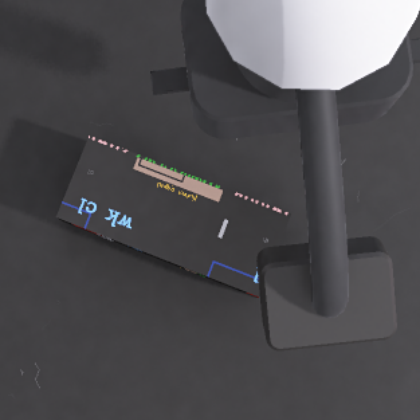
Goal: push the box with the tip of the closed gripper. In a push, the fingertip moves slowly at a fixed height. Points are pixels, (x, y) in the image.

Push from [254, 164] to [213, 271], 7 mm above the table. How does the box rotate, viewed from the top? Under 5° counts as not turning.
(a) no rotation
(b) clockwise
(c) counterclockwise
b
